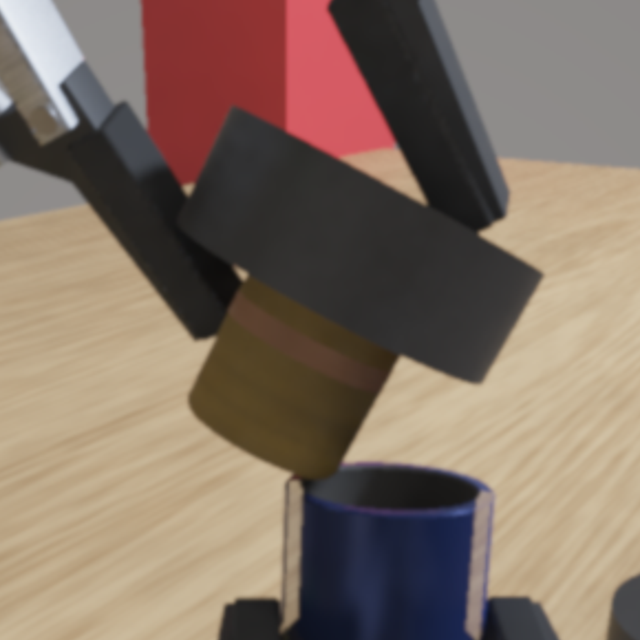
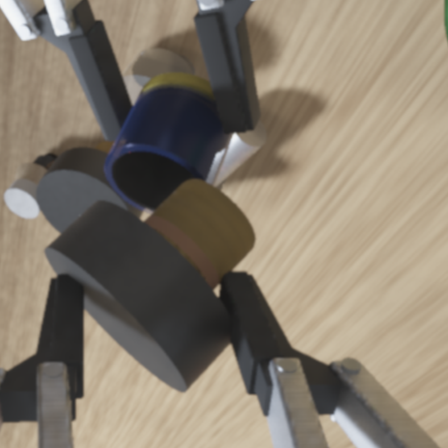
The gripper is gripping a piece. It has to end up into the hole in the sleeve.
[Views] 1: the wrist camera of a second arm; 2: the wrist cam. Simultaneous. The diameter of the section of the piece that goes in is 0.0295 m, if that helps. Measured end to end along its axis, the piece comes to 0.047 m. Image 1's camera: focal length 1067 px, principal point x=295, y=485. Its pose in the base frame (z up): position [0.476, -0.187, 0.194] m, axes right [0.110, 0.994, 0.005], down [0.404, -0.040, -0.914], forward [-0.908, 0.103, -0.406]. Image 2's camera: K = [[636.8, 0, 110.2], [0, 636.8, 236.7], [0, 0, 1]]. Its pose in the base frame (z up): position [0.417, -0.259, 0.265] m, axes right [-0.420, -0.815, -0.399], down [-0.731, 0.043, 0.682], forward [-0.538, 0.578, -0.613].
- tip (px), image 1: x=260, y=438
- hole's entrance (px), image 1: x=389, y=485
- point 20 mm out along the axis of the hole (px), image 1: x=395, y=369
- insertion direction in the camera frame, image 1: [-0.03, 0.97, 0.25]
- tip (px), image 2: x=220, y=213
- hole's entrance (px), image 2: x=155, y=184
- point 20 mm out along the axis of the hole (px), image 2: x=134, y=232
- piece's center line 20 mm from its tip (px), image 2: x=176, y=257
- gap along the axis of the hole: 6.2 mm
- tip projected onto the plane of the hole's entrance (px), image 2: x=225, y=198
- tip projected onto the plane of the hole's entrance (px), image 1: x=259, y=472

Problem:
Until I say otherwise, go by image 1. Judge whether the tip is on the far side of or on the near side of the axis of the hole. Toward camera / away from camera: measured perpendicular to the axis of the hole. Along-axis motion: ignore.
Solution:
far side

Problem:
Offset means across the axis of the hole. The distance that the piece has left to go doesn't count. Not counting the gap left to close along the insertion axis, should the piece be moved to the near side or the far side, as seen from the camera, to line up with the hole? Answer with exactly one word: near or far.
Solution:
near

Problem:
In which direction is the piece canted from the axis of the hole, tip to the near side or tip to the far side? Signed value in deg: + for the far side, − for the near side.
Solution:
1

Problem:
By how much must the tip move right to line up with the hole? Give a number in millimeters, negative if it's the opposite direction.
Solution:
22.7

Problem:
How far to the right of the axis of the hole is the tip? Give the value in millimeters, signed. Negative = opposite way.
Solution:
-22.7

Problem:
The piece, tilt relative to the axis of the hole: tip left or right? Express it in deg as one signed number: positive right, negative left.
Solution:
-26

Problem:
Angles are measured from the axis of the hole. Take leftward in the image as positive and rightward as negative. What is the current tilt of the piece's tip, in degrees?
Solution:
26°
